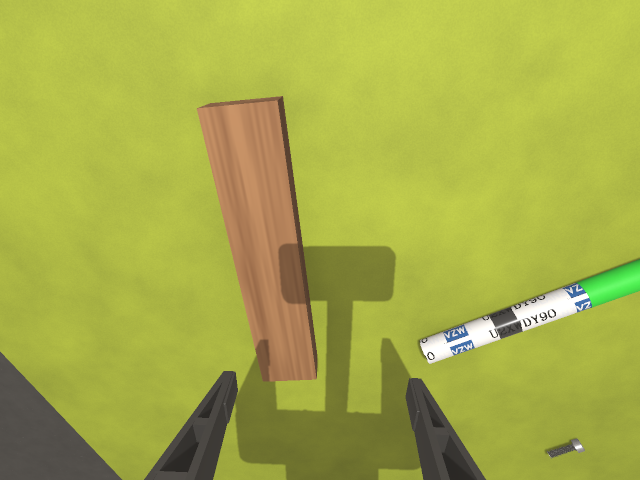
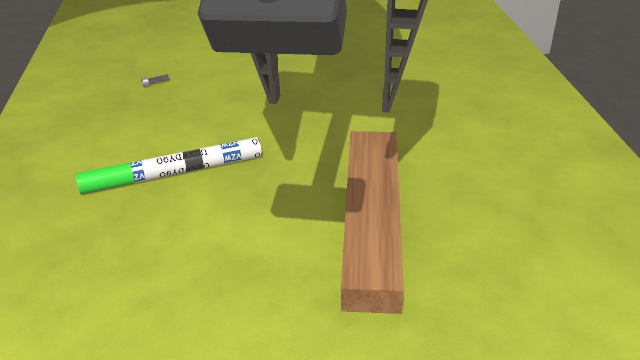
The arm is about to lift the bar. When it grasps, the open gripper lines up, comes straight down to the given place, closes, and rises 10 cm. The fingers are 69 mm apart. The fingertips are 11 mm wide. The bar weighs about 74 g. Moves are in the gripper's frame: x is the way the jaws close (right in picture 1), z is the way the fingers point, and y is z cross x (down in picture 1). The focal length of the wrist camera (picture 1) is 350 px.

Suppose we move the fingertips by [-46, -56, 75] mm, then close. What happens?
It's held firmly, and lifts cleanly.
